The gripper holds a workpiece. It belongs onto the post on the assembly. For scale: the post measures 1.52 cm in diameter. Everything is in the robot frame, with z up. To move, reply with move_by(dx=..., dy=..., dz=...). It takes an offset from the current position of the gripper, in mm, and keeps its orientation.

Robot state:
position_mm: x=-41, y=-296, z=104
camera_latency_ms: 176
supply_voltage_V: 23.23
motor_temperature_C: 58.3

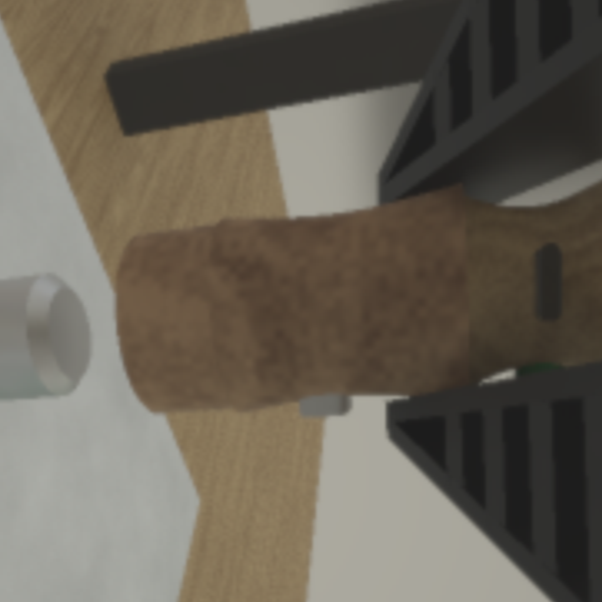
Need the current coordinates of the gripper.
x=-41, y=-296, z=104
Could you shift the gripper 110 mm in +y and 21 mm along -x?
move_by(dx=-21, dy=110, dz=0)
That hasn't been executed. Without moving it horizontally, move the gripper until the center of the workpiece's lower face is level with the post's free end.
move_by(dx=0, dy=0, dz=-11)
